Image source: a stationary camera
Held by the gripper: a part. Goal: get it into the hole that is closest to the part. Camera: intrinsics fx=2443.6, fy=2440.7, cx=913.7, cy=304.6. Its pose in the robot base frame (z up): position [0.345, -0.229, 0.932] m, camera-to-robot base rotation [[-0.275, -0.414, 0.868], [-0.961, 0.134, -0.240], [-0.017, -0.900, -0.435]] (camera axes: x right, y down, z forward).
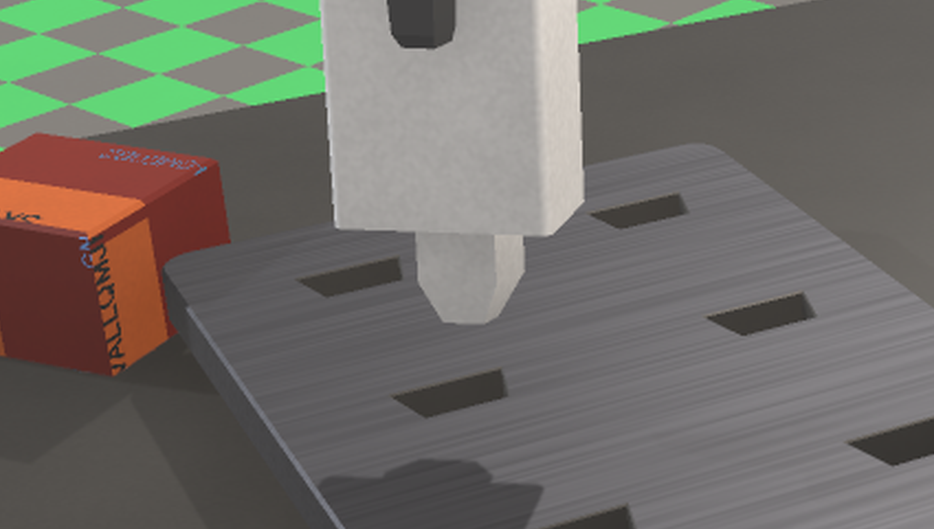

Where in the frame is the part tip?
[467, 319]

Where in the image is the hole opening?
[456, 393]

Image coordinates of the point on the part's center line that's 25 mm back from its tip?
[454, 77]

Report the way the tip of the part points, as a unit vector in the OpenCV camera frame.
[0.00, 0.96, 0.29]

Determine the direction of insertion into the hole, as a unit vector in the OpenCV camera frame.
[0.02, 0.90, 0.43]

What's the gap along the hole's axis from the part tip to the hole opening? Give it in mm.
10.6 mm

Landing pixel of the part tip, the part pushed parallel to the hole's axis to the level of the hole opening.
[477, 411]

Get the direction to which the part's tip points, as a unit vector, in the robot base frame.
[-0.14, 0.06, -0.99]

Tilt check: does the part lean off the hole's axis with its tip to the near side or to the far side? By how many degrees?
Near side, 8°

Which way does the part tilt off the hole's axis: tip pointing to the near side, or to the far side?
Near side

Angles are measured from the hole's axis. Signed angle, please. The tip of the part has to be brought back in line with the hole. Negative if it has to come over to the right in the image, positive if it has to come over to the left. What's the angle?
-3°

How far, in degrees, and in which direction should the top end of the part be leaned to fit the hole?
3° to the left

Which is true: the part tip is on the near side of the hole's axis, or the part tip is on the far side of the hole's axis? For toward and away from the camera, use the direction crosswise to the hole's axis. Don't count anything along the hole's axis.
Near side

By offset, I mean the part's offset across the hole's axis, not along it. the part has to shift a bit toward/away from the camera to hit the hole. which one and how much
away, 4.5 mm

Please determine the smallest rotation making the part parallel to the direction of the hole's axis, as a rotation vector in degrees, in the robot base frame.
[-4, -8, 0]

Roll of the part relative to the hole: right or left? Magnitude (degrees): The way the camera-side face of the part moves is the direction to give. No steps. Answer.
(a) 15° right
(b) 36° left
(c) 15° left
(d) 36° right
b

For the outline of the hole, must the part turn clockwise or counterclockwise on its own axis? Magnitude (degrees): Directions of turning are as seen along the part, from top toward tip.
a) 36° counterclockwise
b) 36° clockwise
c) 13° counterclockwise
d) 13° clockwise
a

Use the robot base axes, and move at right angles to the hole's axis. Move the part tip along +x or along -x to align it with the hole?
+x

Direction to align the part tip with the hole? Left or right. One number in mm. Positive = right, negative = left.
-1.9

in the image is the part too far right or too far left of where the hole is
too far right
